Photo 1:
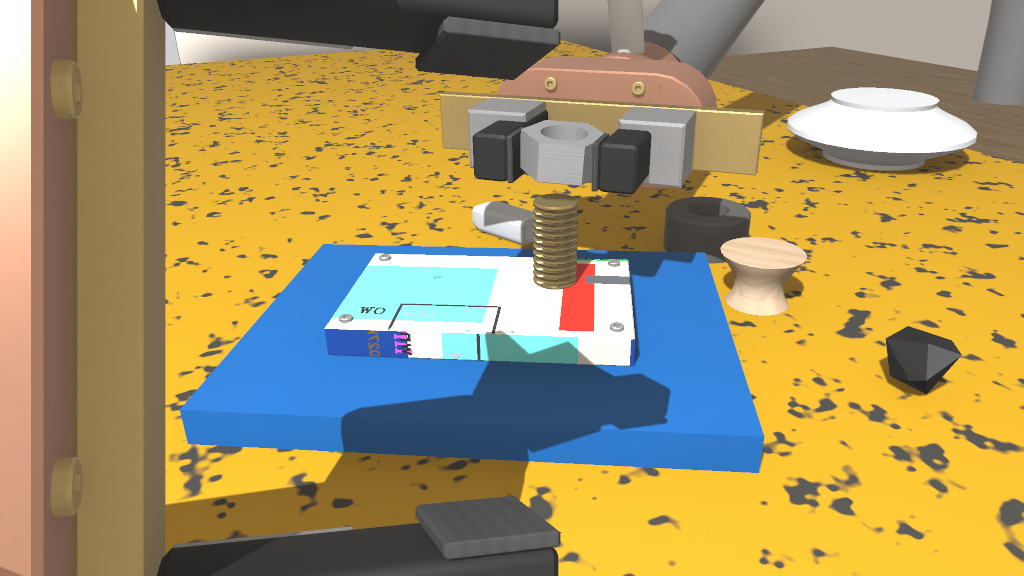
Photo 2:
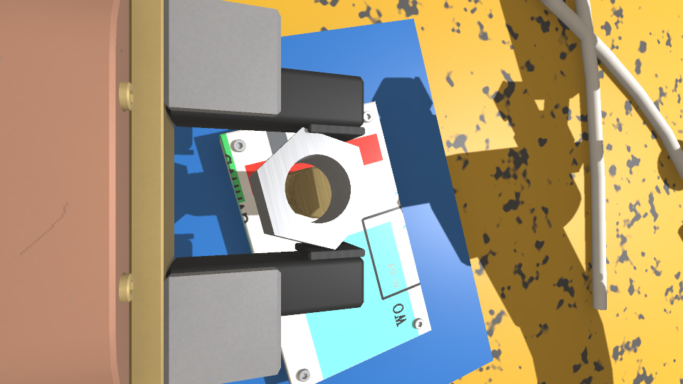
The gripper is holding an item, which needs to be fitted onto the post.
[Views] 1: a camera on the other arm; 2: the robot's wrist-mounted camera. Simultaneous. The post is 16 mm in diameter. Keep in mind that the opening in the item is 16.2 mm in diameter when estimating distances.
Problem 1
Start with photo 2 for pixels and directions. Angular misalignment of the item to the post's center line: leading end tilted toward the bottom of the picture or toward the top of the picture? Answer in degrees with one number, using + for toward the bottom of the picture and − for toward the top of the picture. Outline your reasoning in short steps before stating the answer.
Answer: Leading end at (303, 193)
10 mm back along its center line: (314, 189)
If it were straight, that would be at (312, 193)
The difference has a component of 3.4 px toward the top of the picture
At about 4.13 px/mm, that's 3.4 / 4.13 = 0.8 mm
Its back end leans asin(0.8 / 10) = 5° that way, so its leading end points toward the bottom of the picture
=> 5
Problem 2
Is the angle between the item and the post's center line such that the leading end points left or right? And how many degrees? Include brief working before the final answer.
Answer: Leading end at (303, 193)
10 mm back along its center line: (314, 189)
If it were straight, that would be at (312, 193)
The difference has a component of 1.9 px right
At about 4.0 px/mm, that's 1.9 / 4.0 = 0.5 mm
Its back end leans asin(0.5 / 10) = 3° that way, so its leading end points left
=> Left, 3 degrees
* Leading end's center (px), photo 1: (561, 170)
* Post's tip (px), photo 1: (555, 200)
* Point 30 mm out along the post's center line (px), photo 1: (556, 112)
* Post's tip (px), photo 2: (320, 192)
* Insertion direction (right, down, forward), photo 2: [-0.33, 0.00, 0.94]
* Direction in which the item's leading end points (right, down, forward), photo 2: [-0.37, 0.08, 0.93]
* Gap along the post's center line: 8.3 mm
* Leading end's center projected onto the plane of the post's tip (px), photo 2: (296, 193)
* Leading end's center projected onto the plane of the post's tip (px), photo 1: (561, 193)
